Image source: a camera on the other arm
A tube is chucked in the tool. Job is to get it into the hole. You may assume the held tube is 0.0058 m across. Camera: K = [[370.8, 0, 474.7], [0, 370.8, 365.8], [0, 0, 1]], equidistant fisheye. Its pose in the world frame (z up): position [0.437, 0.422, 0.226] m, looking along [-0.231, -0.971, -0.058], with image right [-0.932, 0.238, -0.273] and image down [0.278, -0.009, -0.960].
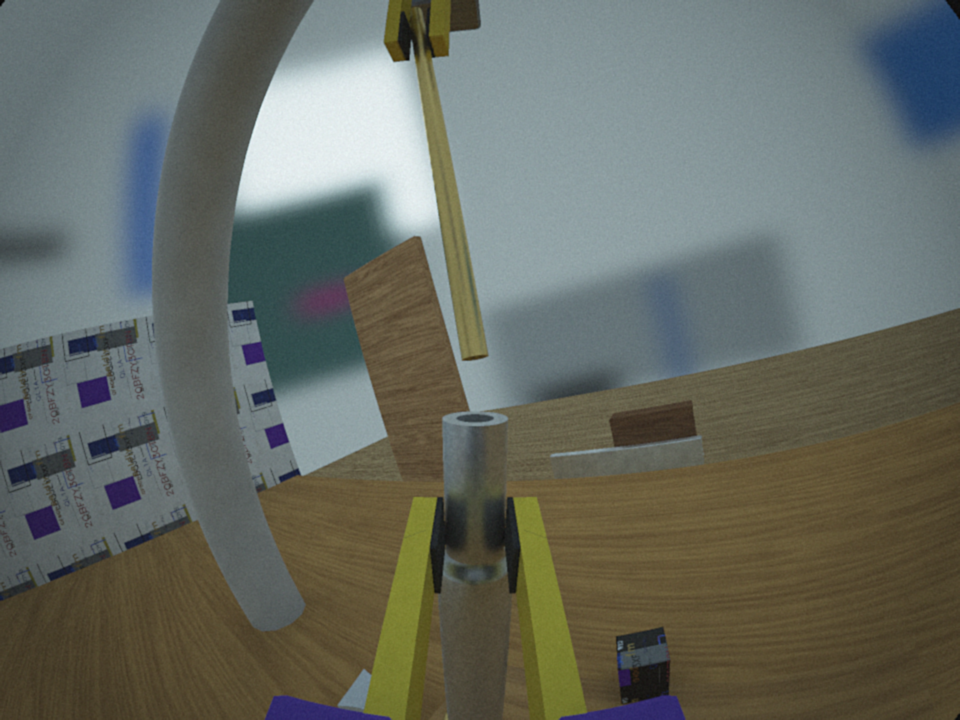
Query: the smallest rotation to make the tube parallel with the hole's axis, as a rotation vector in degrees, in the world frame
[-15, -6, -3]
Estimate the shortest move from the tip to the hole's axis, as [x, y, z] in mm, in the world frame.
[0.9, 3.4, -0.1]
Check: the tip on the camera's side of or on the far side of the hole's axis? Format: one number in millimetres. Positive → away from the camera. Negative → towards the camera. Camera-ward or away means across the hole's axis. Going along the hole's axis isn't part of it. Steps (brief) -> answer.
Tip at x=475, y=357, hole at x=475, y=418
Gap along the axis ≈ 12.0 mm
Pushed straight in, it lands at x=475, y=414
Its miss has a component of 3.7 px away from the camera
Scale that way ≈ 1.04 px/mm
Offset = 3.7 / 1.04 = 3.6 mm
=> 3.6
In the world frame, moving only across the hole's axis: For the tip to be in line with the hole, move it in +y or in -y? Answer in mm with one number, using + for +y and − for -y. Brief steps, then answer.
Move right ≈ 0.0 mm, along [-0.93, 0.24, -0.27]
Move away from the camera ≈ -3.6 mm, along [-0.25, -0.97, 0.02]
y: 0.0 × 0.24 + -3.6 × -0.97 = 3.5 mm
=> 3.5
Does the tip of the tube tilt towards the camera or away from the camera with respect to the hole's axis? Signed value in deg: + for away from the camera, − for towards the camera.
-13
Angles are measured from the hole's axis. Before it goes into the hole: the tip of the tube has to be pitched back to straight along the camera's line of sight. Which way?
Away from the lens
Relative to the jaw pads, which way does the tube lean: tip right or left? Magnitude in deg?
right, 11°
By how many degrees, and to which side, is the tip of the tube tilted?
10° to the right
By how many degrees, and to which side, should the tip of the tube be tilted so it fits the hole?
10° to the left
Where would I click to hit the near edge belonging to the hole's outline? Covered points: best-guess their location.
x=475, y=422
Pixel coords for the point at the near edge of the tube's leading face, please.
x=474, y=355
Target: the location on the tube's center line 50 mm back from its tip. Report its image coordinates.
x=442, y=167
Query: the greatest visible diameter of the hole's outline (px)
38 px
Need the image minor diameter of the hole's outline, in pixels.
8 px
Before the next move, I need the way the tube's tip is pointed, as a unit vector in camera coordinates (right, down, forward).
[0.17, 0.97, -0.15]
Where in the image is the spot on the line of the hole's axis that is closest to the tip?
x=475, y=359
